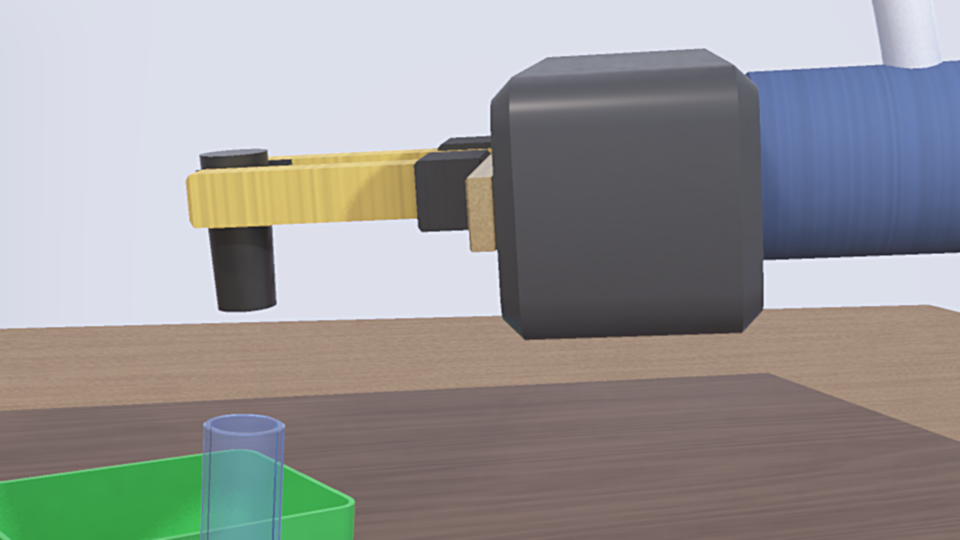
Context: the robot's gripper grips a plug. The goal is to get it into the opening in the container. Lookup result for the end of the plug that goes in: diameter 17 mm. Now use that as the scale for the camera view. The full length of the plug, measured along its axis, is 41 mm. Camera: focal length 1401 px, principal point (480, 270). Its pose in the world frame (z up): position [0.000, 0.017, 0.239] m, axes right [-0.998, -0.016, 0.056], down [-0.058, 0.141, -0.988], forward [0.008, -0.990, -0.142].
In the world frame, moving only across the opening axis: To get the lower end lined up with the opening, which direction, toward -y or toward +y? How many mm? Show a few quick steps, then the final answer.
Move to the right ≈ 0.2 mm, along [-0.99, -0.17, 0.00]
Move away from the viewer ≈ -4.2 mm, along [0.17, -0.99, 0.00]
y: 0.2 × -0.17 + -4.2 × -0.99 = 4.1 mm
So: 4.1 mm +y

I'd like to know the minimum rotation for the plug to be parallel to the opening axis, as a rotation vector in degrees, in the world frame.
[2, -7, 0]

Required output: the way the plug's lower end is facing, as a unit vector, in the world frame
[-0.11, -0.04, -0.99]

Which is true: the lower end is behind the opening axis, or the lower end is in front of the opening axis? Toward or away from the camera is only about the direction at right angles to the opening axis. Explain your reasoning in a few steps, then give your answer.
Lower end at (247, 306), opening at (244, 423)
Gap along the axis ≈ 31.3 mm
Pushed straight in, it lands at (243, 419)
Its miss has a component of 4.0 px away from the viewer
Scale that way ≈ 0.95 px/mm
Offset = 4.0 / 0.95 = 4.2 mm
So: behind

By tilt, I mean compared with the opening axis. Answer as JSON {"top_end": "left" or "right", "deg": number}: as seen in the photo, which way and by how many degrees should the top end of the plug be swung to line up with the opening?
{"top_end": "right", "deg": 7}

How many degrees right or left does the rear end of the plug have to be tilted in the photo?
7° right.

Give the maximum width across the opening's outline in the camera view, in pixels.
67

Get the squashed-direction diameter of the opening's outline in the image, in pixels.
17

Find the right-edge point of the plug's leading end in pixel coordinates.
(276, 303)

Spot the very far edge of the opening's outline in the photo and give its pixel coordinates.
(244, 415)

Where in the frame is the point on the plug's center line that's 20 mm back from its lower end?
(240, 232)

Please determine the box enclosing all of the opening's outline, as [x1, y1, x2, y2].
[210, 415, 277, 432]

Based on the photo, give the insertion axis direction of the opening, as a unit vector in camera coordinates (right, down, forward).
[-0.06, 0.99, 0.14]

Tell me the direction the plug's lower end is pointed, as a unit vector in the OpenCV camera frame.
[0.06, 0.98, 0.18]

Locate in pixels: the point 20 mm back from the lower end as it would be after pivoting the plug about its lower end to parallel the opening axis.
(249, 232)
